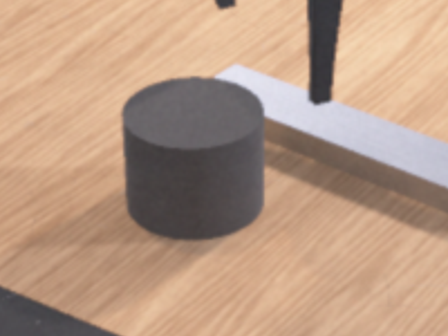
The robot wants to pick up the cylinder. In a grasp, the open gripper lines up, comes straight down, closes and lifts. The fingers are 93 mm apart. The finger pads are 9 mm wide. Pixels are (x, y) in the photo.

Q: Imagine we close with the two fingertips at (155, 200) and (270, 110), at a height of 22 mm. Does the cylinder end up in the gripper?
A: Yes.
